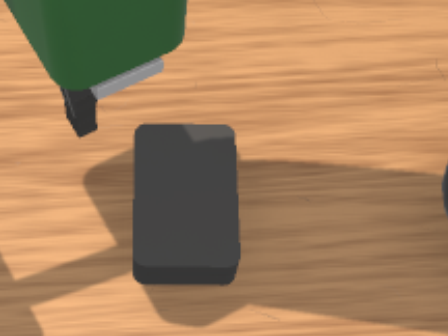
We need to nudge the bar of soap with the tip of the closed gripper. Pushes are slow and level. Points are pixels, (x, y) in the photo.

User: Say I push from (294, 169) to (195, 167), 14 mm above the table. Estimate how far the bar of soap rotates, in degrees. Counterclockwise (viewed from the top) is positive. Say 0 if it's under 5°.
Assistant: 25
